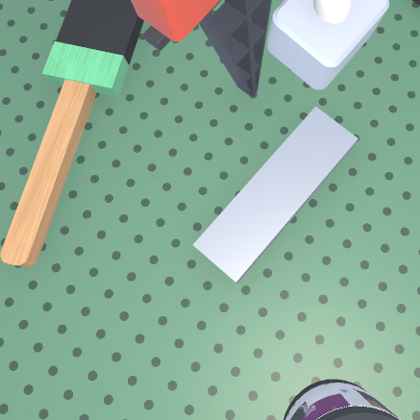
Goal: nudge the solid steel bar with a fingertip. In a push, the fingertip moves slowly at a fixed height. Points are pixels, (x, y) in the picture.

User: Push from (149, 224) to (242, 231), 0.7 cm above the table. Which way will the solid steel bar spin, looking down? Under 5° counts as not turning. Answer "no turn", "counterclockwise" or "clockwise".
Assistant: counterclockwise
